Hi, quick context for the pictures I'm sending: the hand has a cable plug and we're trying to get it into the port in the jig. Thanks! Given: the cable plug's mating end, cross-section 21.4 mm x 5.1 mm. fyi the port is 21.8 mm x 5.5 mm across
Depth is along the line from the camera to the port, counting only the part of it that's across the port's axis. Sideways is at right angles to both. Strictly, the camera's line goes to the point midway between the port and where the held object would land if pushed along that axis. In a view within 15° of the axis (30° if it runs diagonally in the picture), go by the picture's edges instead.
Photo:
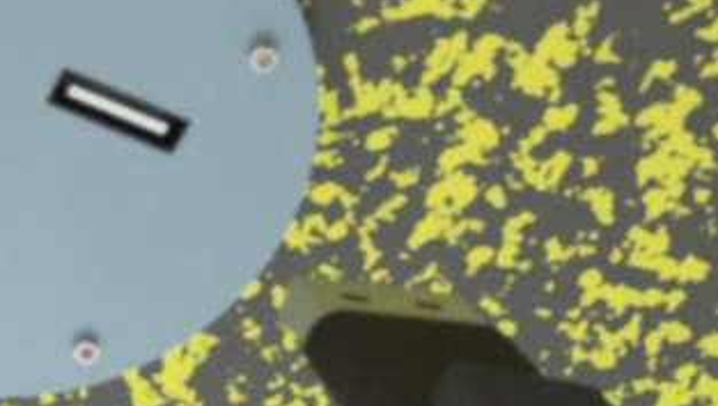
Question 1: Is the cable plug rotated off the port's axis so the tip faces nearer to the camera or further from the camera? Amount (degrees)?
7° nearer
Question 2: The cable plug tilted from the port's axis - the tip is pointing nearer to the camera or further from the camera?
Nearer
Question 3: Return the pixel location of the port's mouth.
(118, 112)
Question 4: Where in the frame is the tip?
(367, 301)
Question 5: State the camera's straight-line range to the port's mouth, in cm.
22.1 cm
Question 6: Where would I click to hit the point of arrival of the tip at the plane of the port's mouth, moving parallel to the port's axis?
(235, 95)
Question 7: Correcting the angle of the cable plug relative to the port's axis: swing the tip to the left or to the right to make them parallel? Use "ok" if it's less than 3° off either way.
Right
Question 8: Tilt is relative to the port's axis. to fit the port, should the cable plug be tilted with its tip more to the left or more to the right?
right
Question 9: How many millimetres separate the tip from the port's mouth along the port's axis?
63.2 mm
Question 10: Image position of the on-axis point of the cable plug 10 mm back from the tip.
(409, 352)
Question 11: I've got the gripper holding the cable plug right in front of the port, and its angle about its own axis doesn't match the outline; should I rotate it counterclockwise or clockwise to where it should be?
Rotate it 12° clockwise.
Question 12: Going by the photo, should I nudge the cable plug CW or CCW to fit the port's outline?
Nudge it 12° CW.
